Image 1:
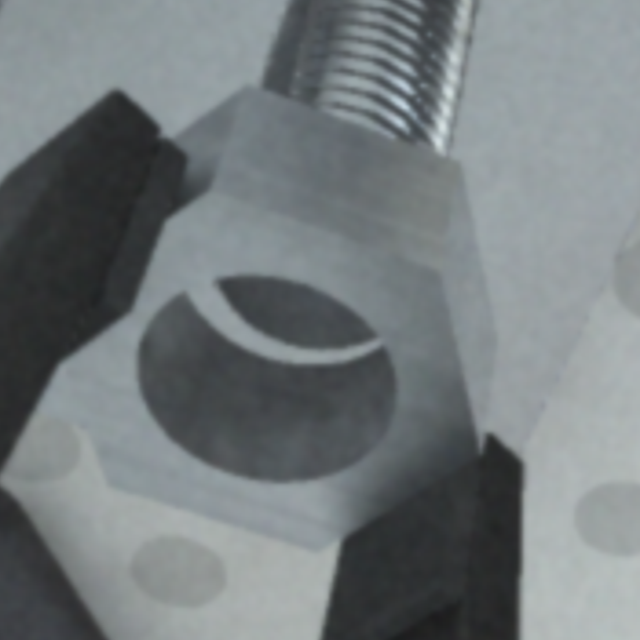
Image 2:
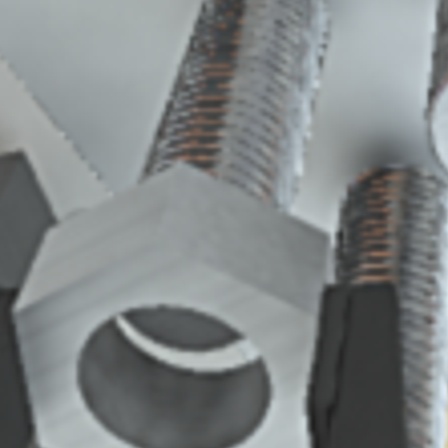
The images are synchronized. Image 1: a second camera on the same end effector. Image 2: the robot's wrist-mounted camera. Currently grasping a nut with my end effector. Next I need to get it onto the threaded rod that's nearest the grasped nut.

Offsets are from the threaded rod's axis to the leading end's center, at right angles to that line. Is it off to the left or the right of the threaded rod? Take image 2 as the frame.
right

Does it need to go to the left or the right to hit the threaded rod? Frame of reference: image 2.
left

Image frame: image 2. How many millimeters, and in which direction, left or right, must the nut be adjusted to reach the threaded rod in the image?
1.1 mm, left
